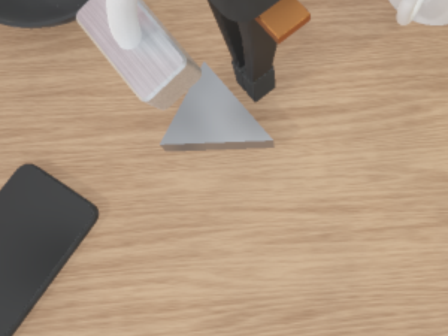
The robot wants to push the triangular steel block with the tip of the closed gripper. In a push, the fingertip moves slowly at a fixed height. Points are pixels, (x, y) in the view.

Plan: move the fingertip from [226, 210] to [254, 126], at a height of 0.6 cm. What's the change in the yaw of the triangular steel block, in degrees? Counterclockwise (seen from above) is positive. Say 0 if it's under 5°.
37
